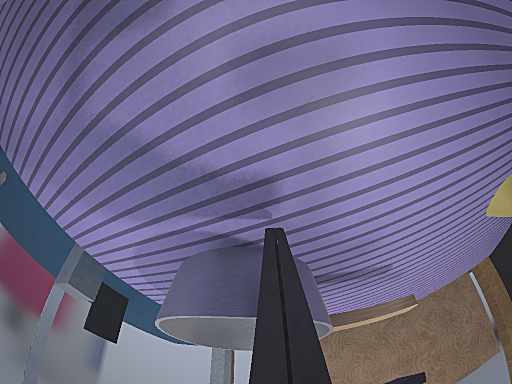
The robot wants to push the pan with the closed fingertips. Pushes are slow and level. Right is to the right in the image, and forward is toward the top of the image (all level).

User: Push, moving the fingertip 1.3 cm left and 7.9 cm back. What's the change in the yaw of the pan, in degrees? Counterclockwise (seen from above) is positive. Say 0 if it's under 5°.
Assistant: 0

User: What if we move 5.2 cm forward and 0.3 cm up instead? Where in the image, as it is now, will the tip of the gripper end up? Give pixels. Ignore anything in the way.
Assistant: [280, 161]

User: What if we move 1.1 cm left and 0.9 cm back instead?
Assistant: [256, 238]
